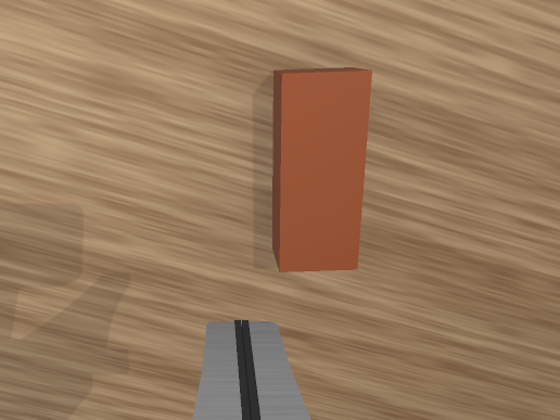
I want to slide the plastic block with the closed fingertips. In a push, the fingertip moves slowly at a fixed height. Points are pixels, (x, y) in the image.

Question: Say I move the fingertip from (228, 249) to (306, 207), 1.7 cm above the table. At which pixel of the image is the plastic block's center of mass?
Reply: (315, 170)

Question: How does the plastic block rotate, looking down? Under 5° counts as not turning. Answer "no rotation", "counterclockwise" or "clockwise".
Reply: counterclockwise
